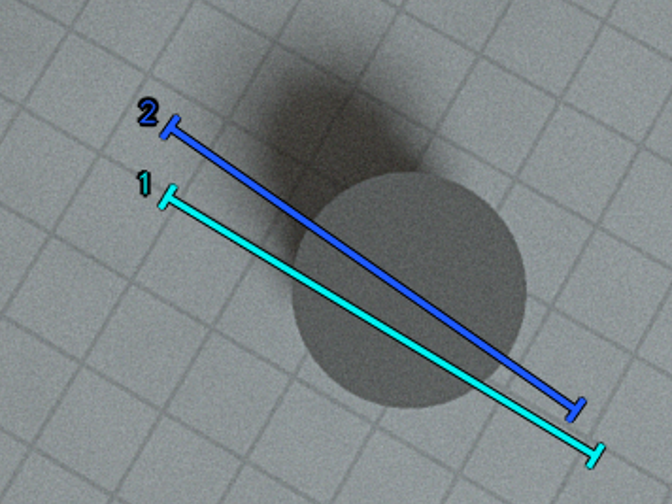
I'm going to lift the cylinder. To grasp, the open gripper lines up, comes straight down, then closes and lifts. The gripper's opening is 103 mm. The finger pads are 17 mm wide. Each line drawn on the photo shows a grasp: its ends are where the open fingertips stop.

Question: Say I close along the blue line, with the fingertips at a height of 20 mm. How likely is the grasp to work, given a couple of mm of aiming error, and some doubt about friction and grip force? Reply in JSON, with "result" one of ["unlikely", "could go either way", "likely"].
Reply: {"result": "likely"}
